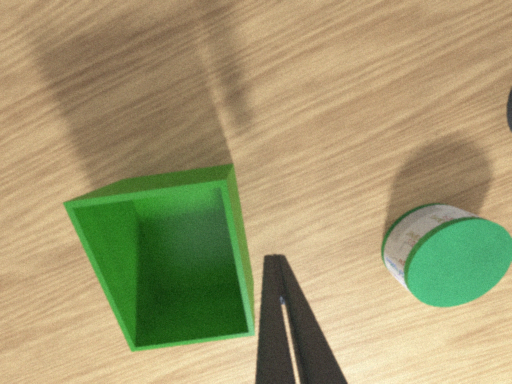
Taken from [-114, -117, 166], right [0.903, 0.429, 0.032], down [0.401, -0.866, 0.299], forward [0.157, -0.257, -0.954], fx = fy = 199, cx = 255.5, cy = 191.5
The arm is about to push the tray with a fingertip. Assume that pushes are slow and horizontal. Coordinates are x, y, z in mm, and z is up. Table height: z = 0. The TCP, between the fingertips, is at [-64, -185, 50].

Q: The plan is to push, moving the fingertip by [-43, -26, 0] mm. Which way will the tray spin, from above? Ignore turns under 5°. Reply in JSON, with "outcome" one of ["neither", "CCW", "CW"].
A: {"outcome": "neither"}

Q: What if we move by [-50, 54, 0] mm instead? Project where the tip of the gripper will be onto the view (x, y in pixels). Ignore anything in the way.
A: [238, 153]
